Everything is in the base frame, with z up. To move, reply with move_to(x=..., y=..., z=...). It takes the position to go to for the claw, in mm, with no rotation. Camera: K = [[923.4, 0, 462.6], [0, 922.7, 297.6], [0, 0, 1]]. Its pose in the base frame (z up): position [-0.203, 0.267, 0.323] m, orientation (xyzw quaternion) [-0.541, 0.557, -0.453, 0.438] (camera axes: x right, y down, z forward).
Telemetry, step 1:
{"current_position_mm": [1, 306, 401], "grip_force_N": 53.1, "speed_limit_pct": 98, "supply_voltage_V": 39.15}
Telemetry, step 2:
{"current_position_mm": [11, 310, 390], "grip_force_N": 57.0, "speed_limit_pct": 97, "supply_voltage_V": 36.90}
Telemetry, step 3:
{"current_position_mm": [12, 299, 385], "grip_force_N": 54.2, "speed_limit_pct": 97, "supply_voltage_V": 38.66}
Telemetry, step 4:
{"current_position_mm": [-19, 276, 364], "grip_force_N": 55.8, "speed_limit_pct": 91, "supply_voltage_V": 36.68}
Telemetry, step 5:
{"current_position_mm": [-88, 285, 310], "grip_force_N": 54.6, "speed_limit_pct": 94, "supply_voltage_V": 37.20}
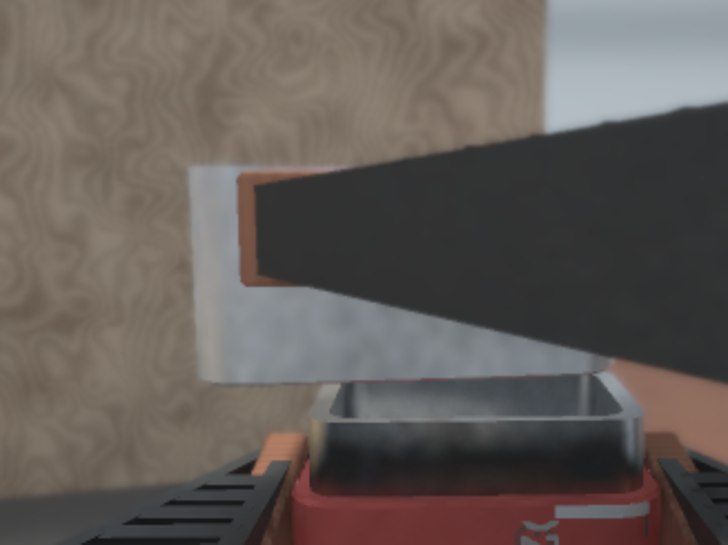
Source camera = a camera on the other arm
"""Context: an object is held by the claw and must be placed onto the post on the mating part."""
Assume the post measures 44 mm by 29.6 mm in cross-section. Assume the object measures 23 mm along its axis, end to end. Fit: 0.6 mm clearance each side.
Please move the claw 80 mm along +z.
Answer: move_to(x=-88, y=285, z=390)
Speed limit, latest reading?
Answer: 94%
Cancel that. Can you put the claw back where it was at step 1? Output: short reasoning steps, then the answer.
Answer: Now at [-88, 285, 310]
Move by [89, 21, 91]
x: -88 + 89 = 1
y: 285 + 21 = 306
z: 310 + 91 = 401
Final answer: move_to(x=1, y=306, z=401)
